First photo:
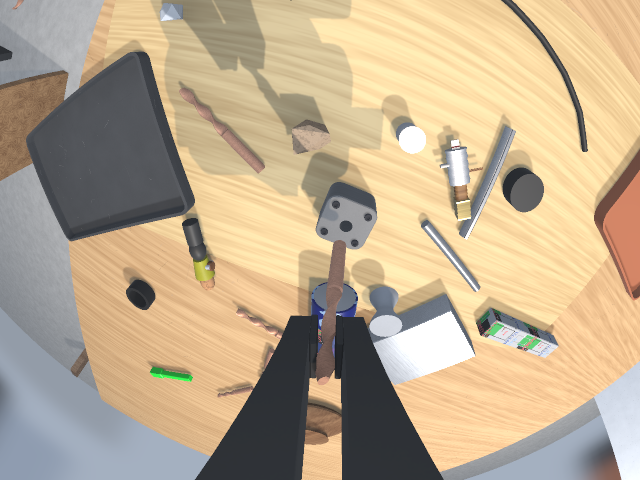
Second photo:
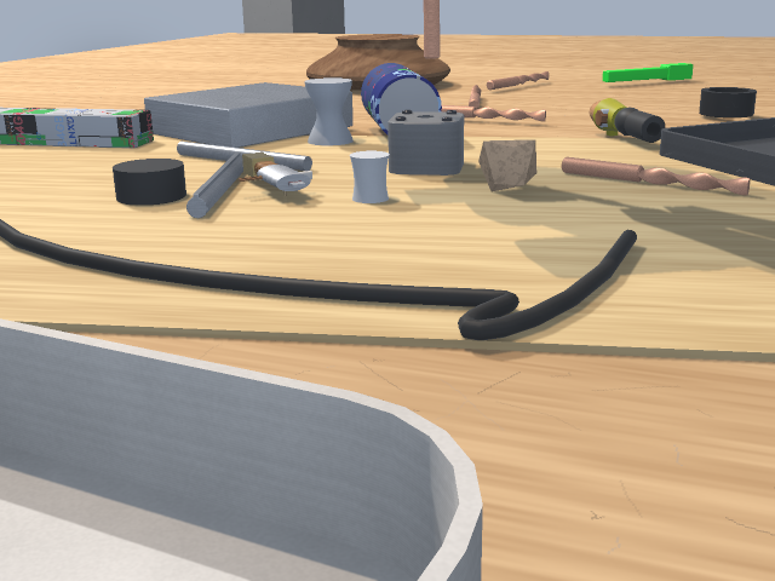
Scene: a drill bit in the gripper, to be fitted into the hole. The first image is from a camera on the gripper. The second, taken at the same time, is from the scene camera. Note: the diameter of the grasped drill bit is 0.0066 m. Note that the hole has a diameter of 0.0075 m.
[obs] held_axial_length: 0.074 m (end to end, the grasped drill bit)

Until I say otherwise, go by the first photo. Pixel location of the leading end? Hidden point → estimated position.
(339, 244)
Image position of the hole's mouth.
(345, 226)
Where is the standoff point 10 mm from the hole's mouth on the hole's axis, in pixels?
(345, 235)
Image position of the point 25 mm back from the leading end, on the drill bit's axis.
(336, 278)
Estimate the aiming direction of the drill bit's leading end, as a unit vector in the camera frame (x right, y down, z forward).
[0.12, -0.55, 0.82]
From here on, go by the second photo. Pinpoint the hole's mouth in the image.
(425, 116)
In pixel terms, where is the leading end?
(432, 58)
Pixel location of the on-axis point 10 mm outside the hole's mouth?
(425, 92)
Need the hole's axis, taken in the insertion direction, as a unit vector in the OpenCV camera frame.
[0.02, 0.94, 0.34]
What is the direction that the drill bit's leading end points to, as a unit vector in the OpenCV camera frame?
[0.03, 0.95, 0.30]
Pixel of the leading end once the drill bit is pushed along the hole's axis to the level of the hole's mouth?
(432, 117)
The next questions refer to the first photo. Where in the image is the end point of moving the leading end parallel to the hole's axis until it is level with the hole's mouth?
(342, 221)
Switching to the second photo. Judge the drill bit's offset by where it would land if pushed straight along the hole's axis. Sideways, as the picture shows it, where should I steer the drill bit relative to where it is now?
Further left
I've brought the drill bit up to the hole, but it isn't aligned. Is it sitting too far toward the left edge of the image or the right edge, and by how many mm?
The right edge, 2.7 mm
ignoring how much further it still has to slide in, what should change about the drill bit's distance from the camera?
make it farther
